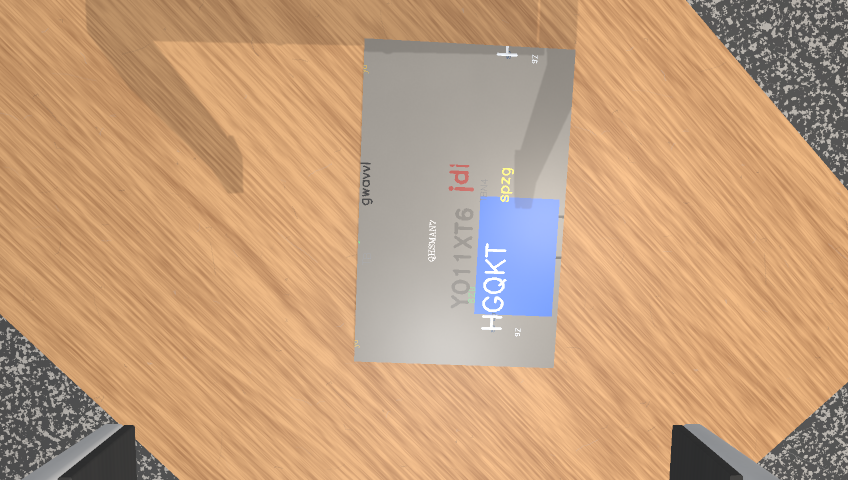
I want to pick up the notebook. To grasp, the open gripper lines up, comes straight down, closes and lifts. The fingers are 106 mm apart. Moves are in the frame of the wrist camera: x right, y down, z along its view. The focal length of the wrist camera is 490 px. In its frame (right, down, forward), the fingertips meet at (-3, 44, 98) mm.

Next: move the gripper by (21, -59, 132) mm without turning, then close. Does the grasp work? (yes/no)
yes
